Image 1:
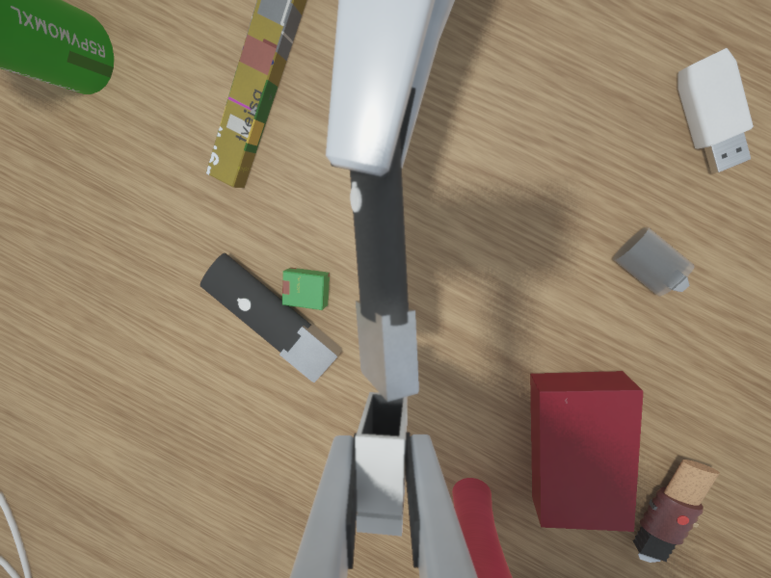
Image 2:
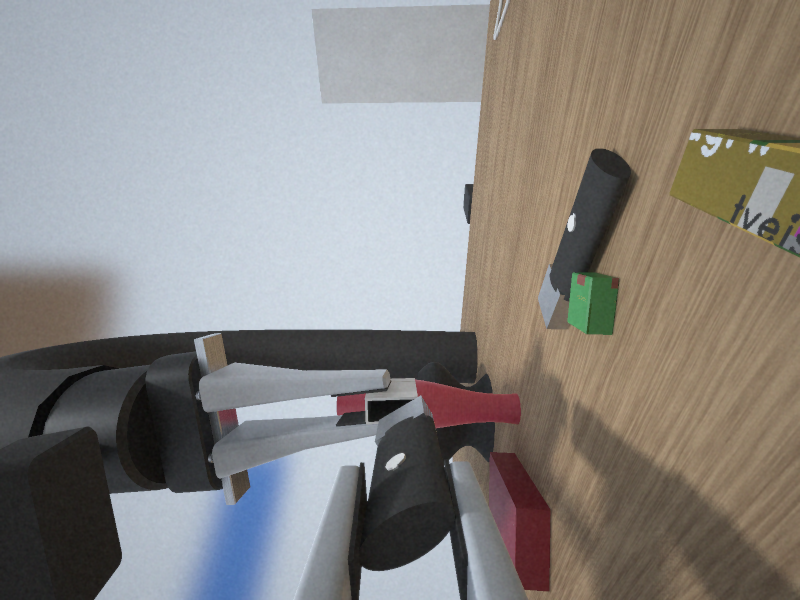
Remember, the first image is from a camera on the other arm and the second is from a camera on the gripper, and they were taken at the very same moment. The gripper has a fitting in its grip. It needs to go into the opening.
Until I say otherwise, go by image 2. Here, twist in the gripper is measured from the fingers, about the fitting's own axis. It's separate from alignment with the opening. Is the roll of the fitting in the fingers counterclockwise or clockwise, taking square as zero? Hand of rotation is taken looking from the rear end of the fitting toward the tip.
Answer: counterclockwise

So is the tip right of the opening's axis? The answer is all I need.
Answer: yes

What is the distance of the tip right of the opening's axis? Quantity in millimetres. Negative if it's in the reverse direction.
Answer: 6.6

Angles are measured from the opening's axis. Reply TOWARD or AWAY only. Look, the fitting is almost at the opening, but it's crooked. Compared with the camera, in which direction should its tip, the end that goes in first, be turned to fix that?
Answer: TOWARD

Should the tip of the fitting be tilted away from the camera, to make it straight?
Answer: No

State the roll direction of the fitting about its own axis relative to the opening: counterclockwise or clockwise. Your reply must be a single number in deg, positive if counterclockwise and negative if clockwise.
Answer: 28.9

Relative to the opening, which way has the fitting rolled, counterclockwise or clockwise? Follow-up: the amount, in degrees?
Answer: counterclockwise, 28.9°
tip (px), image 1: (387, 382)
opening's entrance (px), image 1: (384, 413)
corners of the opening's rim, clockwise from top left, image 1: (372, 393), (403, 395), (399, 436), (361, 434)
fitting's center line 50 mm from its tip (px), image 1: (377, 223)
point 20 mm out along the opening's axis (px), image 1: (385, 350)
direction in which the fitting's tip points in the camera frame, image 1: [0.06, 0.98, 0.19]
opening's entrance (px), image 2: (391, 410)
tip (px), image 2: (405, 416)
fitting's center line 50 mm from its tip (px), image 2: (405, 467)
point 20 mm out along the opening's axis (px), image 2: (390, 428)
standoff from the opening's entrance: 6.7 mm
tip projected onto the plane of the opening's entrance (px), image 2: (405, 410)
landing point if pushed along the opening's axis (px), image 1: (387, 402)
